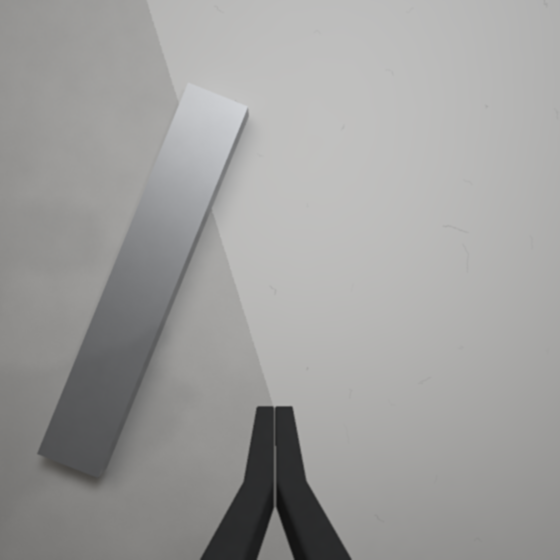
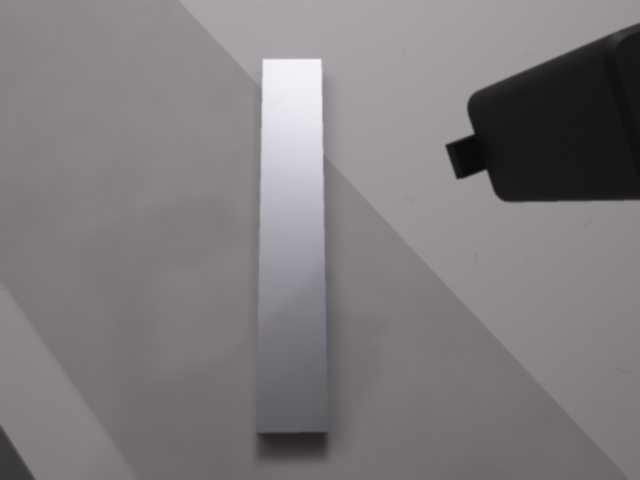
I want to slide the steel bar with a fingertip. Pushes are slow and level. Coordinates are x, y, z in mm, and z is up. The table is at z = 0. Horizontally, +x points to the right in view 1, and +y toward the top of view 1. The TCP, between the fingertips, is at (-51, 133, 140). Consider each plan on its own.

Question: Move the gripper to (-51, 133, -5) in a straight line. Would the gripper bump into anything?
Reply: Yes.

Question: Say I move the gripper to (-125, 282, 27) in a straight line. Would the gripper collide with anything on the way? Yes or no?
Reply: No

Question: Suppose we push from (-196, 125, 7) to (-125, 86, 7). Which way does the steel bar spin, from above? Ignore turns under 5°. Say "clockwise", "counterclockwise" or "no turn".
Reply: counterclockwise
